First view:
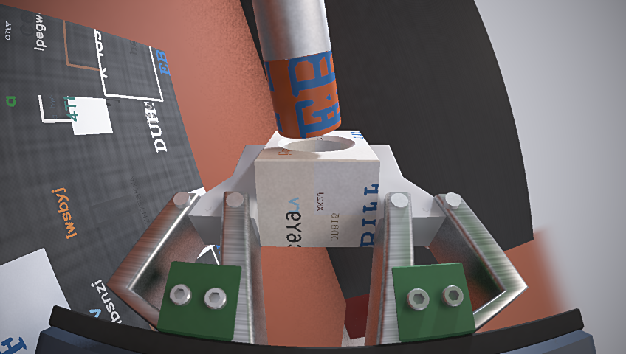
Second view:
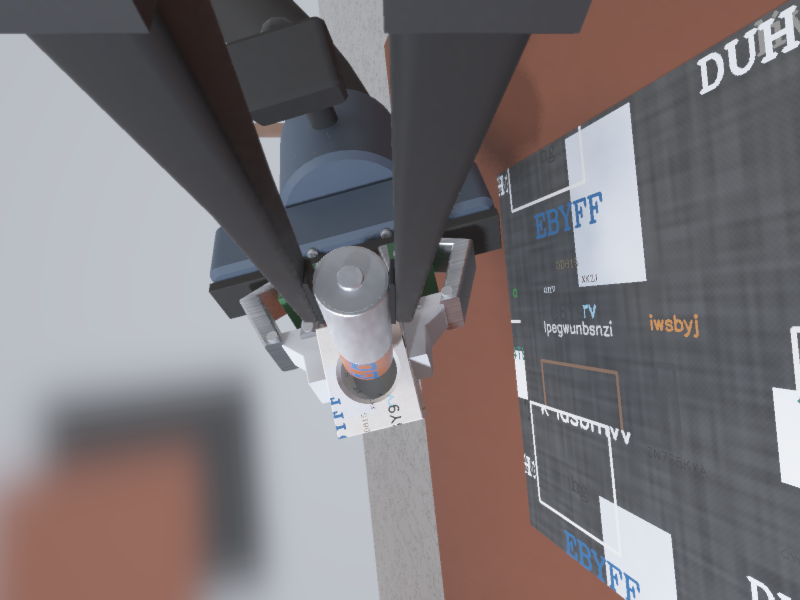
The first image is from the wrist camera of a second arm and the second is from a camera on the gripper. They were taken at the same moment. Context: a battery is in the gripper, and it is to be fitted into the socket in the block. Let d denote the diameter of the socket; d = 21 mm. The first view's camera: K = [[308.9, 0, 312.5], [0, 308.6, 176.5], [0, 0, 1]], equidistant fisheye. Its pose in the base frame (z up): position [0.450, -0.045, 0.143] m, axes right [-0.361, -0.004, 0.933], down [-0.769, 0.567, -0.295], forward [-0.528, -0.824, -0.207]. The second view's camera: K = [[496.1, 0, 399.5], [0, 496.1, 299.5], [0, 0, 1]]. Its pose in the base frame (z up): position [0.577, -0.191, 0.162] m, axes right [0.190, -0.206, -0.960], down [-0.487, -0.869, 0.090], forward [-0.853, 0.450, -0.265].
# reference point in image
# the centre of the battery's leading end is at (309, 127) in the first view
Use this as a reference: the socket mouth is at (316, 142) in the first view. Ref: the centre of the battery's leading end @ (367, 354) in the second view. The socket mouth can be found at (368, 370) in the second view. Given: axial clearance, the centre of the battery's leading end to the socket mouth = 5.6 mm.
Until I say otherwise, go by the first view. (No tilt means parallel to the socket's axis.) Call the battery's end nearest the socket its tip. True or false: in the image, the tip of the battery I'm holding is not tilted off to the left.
True
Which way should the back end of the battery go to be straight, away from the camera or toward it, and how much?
Away from the camera, 10 degrees.
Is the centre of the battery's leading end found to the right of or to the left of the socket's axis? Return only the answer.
left
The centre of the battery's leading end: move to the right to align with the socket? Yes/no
yes
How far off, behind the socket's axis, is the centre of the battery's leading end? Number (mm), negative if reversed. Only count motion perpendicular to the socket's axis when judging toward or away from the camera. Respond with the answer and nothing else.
-5
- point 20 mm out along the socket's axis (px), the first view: (316, 77)
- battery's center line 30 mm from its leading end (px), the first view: (291, 23)
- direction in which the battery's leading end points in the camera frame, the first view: [0.15, 0.86, 0.48]
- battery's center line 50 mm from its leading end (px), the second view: (355, 302)
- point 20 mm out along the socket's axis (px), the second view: (357, 368)
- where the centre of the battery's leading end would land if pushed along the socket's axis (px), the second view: (370, 355)
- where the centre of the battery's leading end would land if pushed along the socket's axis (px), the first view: (309, 146)
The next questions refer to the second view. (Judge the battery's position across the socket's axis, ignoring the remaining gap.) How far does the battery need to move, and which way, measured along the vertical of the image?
5 mm toward the bottom
